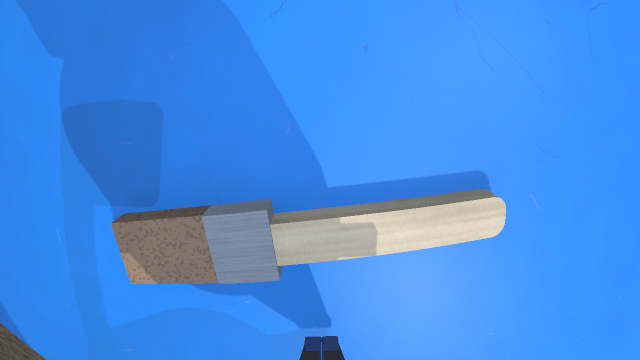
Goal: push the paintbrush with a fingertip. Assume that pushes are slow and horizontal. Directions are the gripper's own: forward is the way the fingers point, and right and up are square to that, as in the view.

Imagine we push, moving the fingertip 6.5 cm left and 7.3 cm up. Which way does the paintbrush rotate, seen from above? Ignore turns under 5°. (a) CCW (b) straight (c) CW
c
